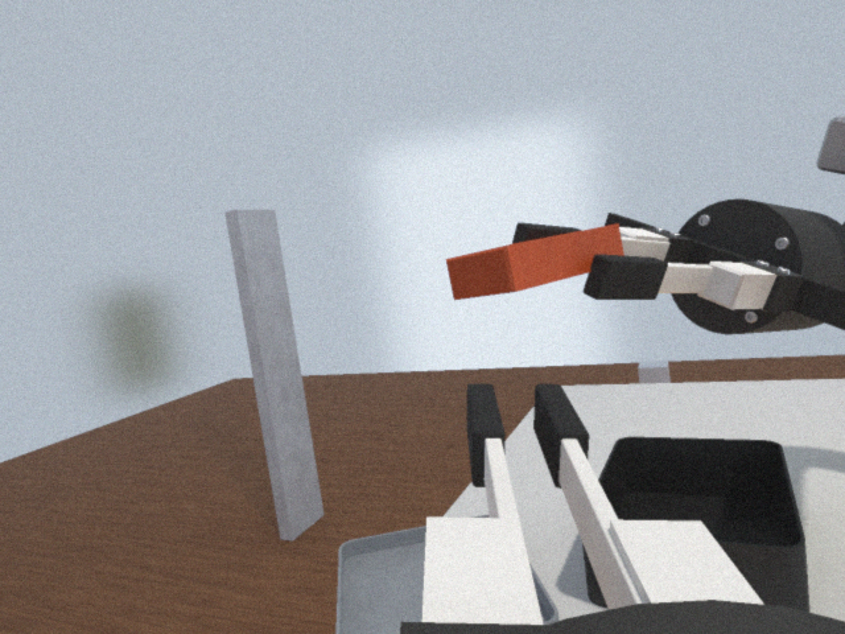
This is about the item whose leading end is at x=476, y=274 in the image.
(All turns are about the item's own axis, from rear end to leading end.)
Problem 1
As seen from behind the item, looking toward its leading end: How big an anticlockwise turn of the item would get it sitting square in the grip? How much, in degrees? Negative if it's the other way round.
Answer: 25.8

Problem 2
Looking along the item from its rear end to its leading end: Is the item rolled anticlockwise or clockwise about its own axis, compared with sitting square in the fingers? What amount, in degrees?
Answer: 25.8° clockwise
